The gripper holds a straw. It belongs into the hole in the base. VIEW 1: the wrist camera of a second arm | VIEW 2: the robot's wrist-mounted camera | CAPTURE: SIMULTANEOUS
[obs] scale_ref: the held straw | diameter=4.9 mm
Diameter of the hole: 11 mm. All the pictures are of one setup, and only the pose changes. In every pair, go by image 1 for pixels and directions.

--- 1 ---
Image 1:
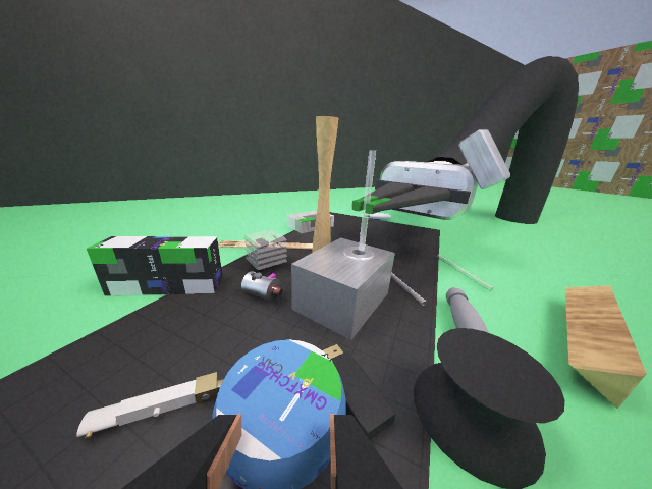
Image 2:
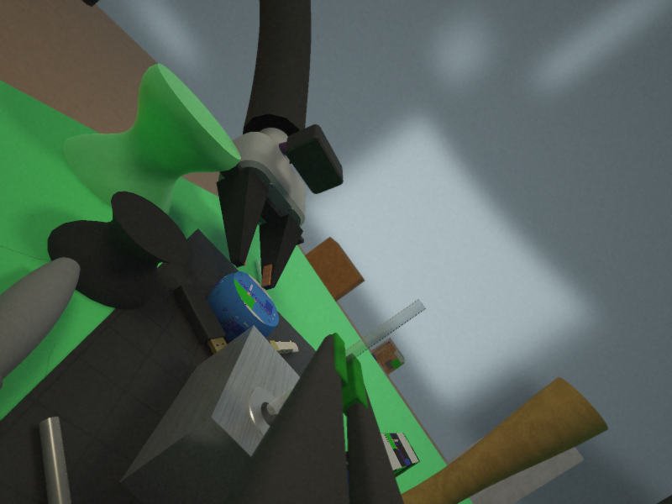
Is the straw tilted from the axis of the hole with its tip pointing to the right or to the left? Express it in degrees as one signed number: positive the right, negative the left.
0.1
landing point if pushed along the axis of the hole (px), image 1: [361, 252]
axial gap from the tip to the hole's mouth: 2.3 mm

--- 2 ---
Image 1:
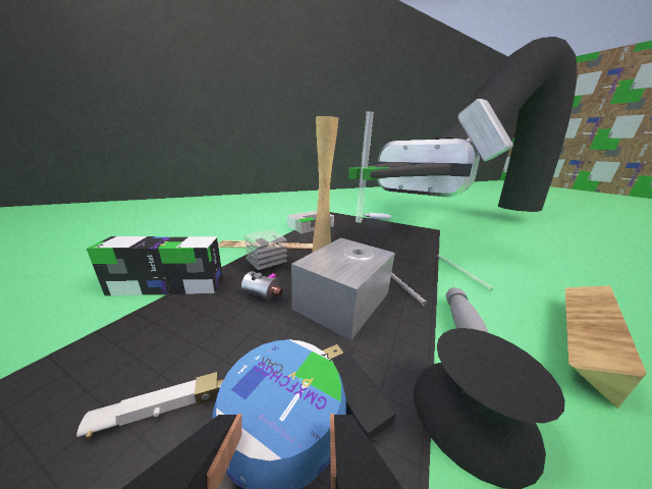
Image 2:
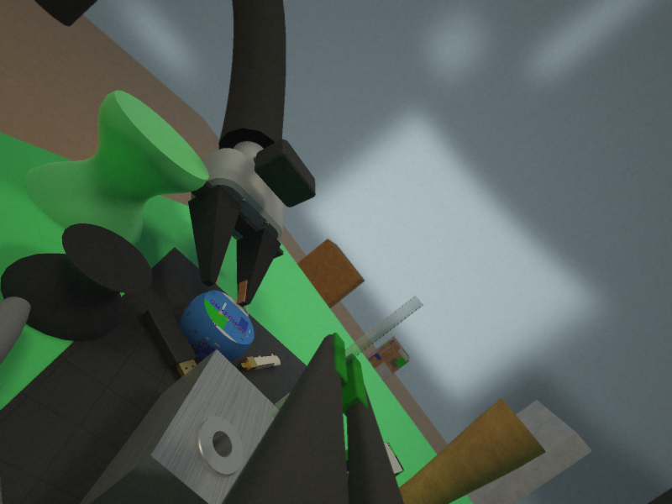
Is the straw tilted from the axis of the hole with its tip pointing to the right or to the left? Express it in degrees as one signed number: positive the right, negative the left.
0.0
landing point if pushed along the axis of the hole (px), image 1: [355, 251]
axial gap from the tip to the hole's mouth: 26.1 mm
